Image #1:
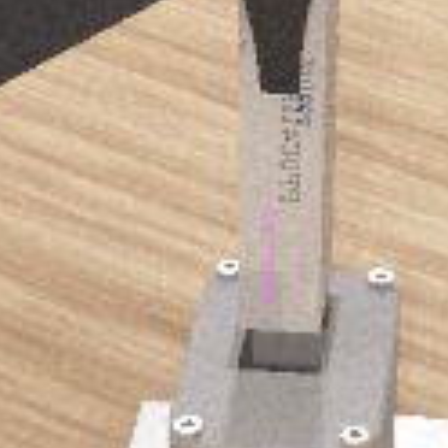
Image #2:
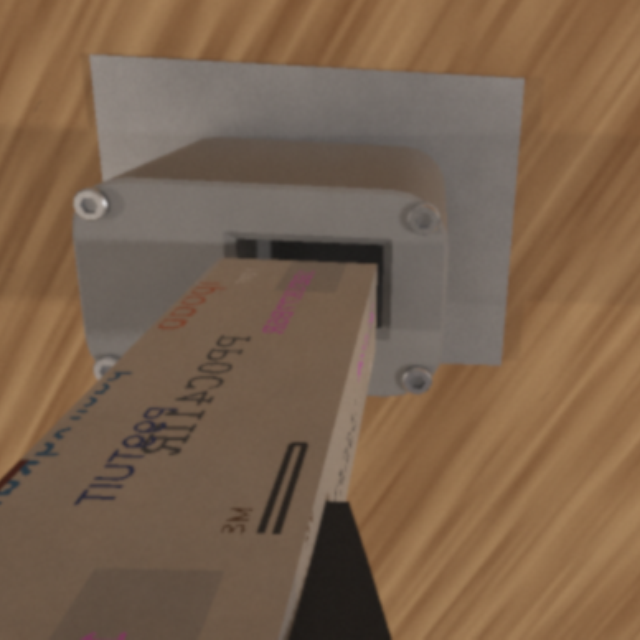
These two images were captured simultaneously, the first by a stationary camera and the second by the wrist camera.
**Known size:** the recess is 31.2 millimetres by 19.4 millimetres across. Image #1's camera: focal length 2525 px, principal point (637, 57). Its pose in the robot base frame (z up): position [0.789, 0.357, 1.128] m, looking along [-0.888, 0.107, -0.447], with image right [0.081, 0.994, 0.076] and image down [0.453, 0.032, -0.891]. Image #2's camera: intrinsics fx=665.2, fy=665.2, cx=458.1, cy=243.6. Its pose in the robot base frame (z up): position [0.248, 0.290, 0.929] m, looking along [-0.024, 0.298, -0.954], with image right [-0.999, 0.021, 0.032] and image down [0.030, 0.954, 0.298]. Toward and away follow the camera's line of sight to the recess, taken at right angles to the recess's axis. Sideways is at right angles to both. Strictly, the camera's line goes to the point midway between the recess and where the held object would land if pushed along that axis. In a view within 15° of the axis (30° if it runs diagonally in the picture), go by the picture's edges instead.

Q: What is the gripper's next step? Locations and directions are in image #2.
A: It's lined up and straight, so slide it straight in.
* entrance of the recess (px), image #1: (285, 330)
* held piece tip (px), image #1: (286, 296)
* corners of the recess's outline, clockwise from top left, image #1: (253, 293), (333, 298), (319, 369), (235, 364)
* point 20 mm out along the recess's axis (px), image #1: (286, 258)
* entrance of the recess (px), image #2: (308, 287)
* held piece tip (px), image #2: (299, 305)
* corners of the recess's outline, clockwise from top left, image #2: (232, 241), (383, 247), (381, 331), (236, 326)
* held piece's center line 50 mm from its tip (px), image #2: (222, 454)
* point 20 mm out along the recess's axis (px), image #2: (289, 326)
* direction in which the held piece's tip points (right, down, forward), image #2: [-0.03, -0.30, 0.95]
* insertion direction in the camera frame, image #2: [-0.03, -0.30, 0.95]
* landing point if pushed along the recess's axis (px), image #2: (308, 287)
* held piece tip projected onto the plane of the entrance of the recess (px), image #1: (285, 330)
